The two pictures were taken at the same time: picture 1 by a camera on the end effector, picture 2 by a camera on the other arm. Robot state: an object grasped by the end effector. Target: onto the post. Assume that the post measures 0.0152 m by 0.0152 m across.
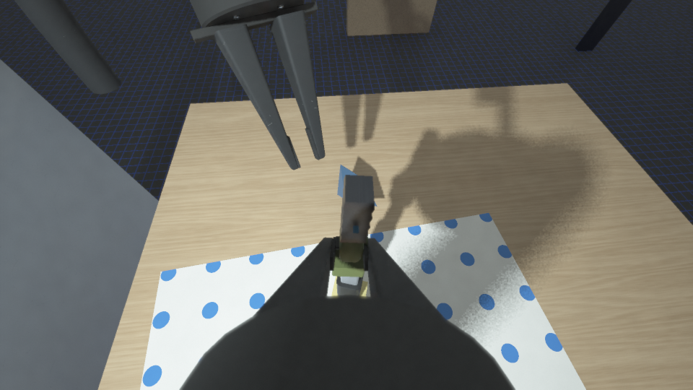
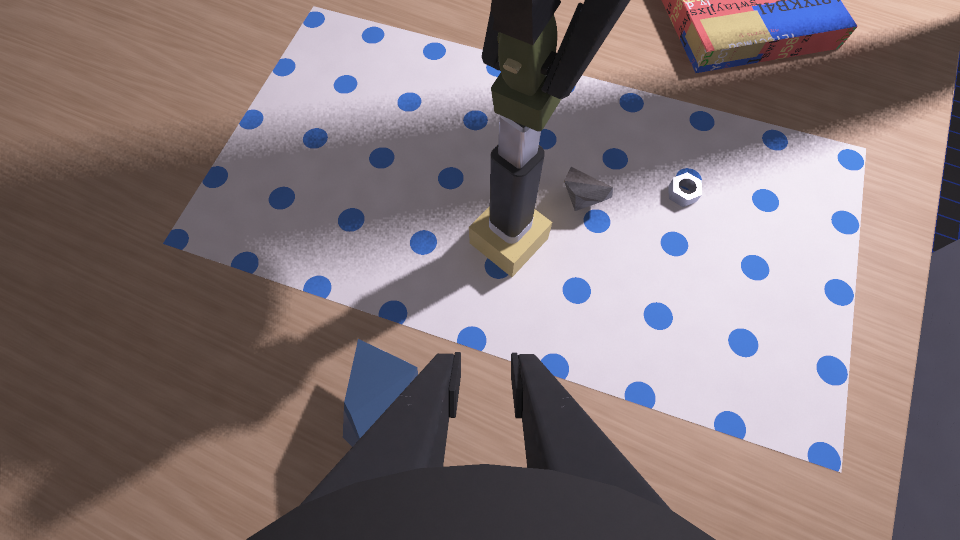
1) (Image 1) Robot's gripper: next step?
Swing the object's tail end 2.5 deg to the left and 6.8 deg nearer to the camera, pivoting on its leading end. Roll it 10.7 deg clockwise, as seen from its tail end. Shift the object 3 mm to the right and 1 mm further from the camera. Then push it straight on.

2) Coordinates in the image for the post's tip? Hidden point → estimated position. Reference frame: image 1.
[351, 264]

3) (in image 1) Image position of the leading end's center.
[347, 261]

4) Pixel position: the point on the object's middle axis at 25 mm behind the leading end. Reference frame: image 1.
[350, 245]

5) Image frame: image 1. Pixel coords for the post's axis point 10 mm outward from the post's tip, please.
[351, 260]

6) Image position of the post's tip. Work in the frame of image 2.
[521, 112]

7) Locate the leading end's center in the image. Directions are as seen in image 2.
[529, 101]

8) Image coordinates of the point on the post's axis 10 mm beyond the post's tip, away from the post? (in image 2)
[523, 96]

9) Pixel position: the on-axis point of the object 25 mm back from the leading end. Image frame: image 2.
[528, 60]

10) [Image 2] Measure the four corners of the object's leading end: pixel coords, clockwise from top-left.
[519, 71], [567, 90], [540, 133], [492, 112]

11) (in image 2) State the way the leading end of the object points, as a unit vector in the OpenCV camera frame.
[0.11, 0.31, 0.95]

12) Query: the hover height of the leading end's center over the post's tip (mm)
8

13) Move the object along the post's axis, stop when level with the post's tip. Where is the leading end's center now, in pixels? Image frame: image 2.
[528, 113]

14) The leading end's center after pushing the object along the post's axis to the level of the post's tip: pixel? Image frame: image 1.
[347, 265]
